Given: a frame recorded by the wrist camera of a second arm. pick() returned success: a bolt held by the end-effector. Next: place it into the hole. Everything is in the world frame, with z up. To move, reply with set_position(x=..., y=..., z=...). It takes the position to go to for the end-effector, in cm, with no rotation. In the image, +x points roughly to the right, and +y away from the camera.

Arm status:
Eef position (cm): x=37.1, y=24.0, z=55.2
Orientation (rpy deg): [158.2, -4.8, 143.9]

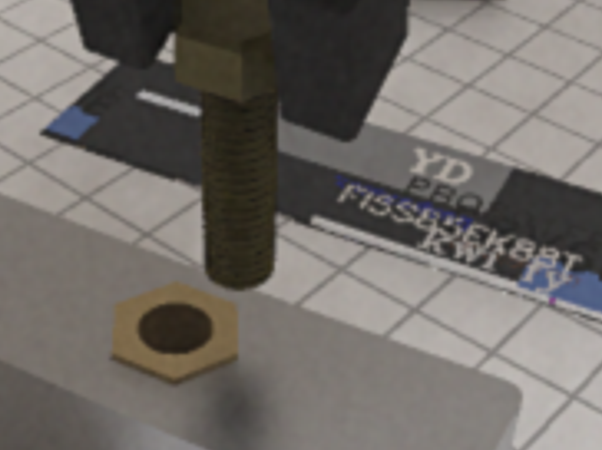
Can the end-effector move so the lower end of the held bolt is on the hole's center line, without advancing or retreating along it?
set_position(x=36.2, y=24.1, z=55.2)

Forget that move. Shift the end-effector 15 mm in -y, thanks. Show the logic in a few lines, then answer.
Now at x=37.1, y=24.0, z=55.2
Move by x=0.0, y=-1.5, z=0.0
x: 37.1 + 0.0 = 37.1
y: 24.0 - 1.5 = 22.5
z: 55.2 + 0.0 = 55.2
Answer: set_position(x=37.1, y=22.5, z=55.2)
